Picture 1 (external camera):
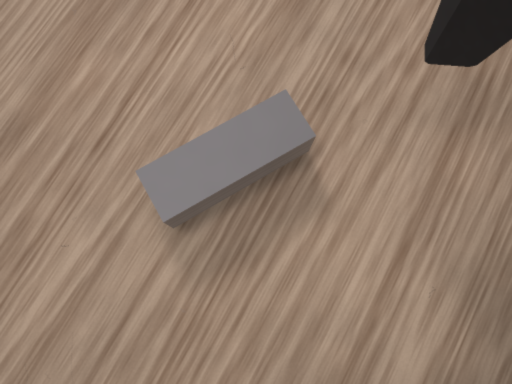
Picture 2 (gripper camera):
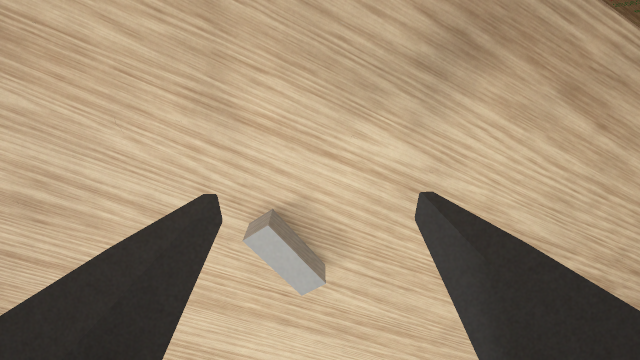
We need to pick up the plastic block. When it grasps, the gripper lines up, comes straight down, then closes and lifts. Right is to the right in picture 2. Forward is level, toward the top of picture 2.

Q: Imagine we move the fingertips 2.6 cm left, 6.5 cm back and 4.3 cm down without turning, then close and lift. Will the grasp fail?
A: No.
